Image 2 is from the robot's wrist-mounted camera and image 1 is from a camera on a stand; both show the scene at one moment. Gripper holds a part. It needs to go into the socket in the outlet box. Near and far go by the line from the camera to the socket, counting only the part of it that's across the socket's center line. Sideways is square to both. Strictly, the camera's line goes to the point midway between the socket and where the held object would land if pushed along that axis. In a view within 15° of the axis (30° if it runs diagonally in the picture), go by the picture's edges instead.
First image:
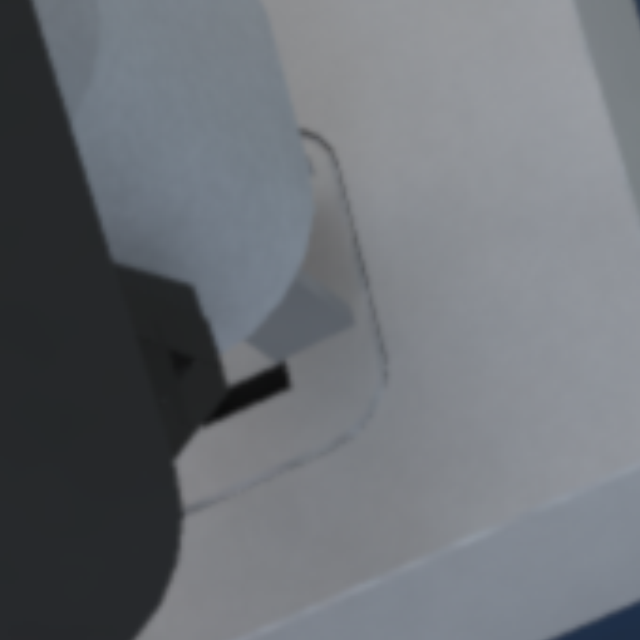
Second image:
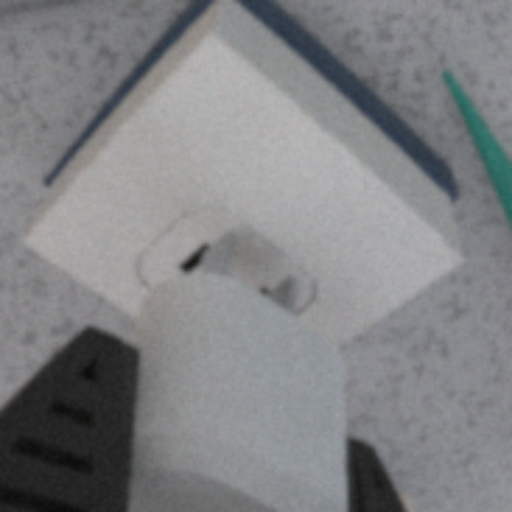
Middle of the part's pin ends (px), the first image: (295, 260)
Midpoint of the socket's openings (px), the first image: (227, 318)
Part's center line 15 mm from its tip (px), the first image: (184, 175)
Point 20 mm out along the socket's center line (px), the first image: (77, 201)
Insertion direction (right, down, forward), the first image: [0.34, 0.43, 0.84]
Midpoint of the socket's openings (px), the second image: (226, 280)
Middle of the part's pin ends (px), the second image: (251, 264)
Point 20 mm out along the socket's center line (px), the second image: (213, 369)
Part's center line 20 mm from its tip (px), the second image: (241, 358)
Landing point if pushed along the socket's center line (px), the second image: (252, 255)
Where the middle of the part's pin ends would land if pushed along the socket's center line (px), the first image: (311, 273)
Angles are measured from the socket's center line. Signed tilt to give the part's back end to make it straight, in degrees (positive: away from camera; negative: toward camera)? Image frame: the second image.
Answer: -2°
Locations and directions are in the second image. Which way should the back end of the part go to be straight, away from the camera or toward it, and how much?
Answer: Toward the camera, 2 degrees.
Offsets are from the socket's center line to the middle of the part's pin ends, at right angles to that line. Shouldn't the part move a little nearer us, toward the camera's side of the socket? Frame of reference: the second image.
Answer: No
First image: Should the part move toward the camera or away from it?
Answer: away
